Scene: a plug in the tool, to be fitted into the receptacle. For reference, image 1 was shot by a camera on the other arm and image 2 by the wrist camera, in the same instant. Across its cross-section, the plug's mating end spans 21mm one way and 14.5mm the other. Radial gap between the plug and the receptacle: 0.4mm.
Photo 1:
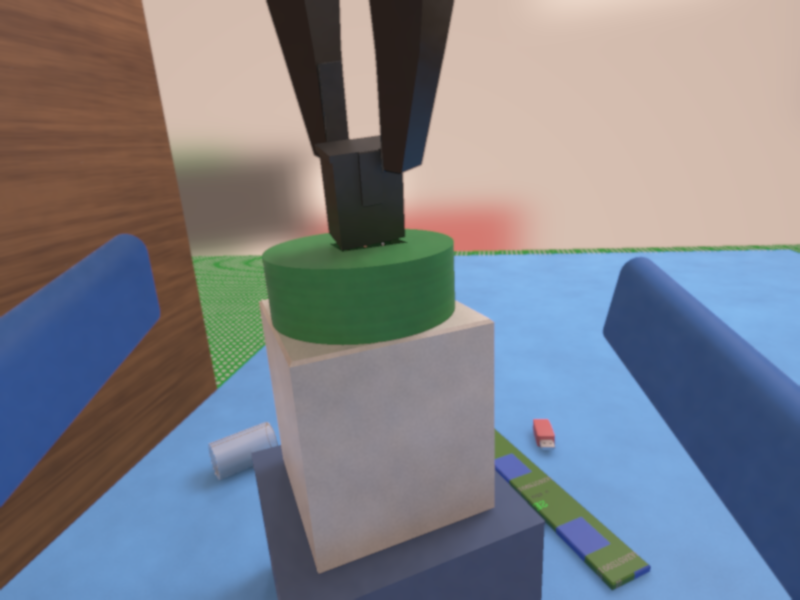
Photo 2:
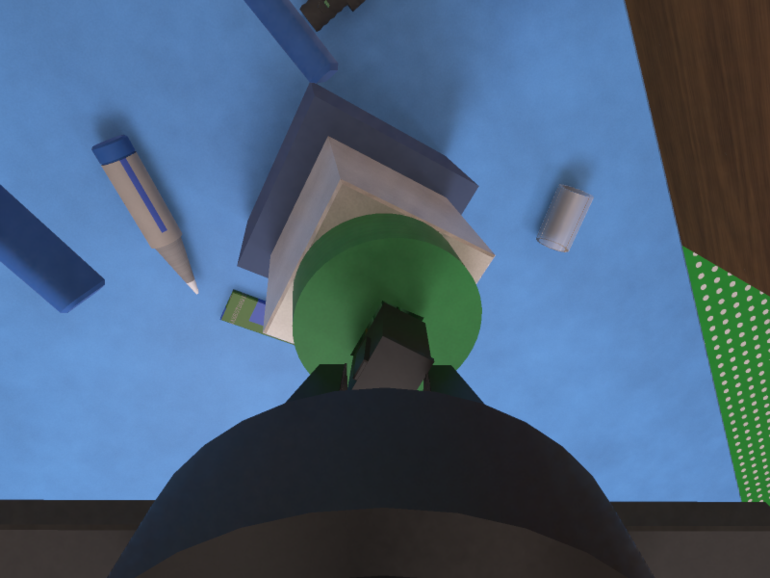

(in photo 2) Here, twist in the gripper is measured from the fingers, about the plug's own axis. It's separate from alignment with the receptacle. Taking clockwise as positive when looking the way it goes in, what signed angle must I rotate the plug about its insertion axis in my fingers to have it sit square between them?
-28°
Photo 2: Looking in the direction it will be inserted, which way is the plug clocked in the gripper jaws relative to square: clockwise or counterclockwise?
Clockwise
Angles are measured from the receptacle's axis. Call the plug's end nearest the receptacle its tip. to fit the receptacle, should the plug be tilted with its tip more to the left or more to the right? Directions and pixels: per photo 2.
left
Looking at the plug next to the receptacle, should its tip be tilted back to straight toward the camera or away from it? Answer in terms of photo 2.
Its tip should be tilted back toward the camera.
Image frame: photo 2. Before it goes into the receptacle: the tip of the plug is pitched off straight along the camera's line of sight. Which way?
Away from the lens
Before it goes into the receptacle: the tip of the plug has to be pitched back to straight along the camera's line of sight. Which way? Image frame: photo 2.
Toward the lens
